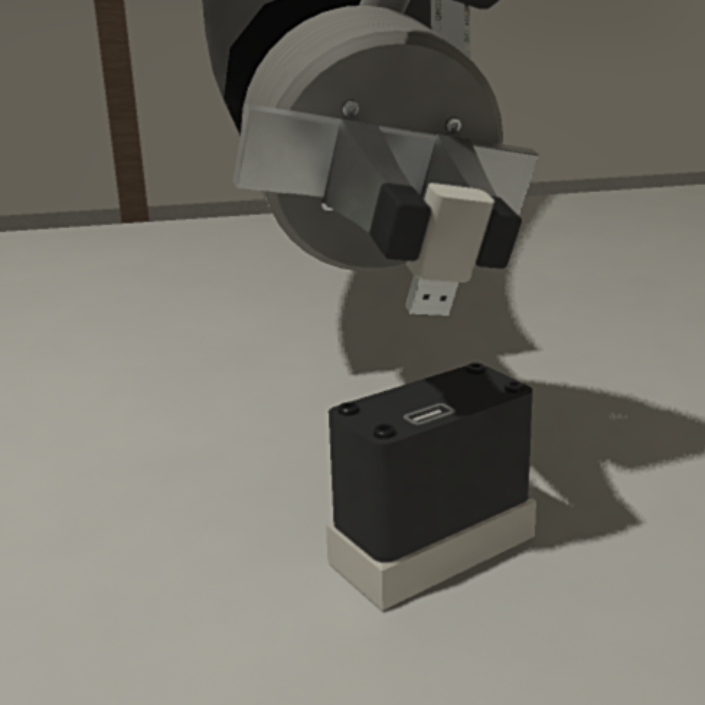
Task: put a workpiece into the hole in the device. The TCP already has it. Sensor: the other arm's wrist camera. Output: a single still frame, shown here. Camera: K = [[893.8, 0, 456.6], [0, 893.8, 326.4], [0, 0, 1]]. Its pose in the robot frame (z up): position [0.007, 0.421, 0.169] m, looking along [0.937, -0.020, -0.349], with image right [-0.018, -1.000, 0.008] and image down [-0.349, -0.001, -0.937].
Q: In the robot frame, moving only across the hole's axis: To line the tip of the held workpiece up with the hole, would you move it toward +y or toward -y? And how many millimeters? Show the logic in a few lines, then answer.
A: Move to the right ≈ 0.7 mm, along [0.01, -1.00, 0.00]
Move away from the viewer ≈ -0.8 mm, along [1.00, 0.01, 0.00]
y: 0.7 × -1.0 + -0.8 × 0.01 = -0.7 mm
Answer: 0.7 mm -y
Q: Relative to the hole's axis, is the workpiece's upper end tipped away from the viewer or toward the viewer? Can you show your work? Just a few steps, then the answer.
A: If it were straight, the workpiece would be seen about 71° from end-on
It's seen about 64° from end-on
Its upper end leans 71 - 64 = 7° toward the viewer, so its lower end points away from the viewer
Answer: toward
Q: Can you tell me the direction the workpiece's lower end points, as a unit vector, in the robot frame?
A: [0.12, 0.26, -0.96]
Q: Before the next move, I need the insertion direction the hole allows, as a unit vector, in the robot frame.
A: [0.00, 0.00, -1.00]
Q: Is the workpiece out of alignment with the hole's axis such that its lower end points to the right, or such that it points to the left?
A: left
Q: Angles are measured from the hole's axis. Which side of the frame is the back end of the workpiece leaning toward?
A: Right
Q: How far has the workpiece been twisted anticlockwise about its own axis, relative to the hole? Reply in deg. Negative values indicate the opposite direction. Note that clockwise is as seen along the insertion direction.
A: -15
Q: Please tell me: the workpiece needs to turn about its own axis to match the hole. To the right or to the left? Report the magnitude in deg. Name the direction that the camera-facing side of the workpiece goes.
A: 15° right
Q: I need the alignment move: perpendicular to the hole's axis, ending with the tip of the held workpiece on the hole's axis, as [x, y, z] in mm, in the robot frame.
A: [-0.8, -0.7, 0.0]
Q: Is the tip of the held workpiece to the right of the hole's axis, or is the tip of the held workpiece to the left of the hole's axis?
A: left
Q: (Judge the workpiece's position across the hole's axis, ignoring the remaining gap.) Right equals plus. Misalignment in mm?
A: -0.7 mm
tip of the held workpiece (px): x=426, y=311
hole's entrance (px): x=429, y=413
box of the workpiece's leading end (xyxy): [404, 306, 448, 316]
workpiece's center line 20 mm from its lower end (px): x=445, y=247
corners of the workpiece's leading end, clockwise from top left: x=404, y=306, x=442, y=308, x=448, y=316, x=409, y=314
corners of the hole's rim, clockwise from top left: x=406, y=416, x=441, y=405, x=452, y=411, x=417, y=423
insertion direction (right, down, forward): [-0.01, 0.94, 0.35]
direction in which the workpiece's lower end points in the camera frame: [-0.27, 0.86, 0.44]
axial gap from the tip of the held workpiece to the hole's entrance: 31.4 mm
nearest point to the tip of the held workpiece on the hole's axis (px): x=429, y=312
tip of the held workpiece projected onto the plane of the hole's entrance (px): x=427, y=412
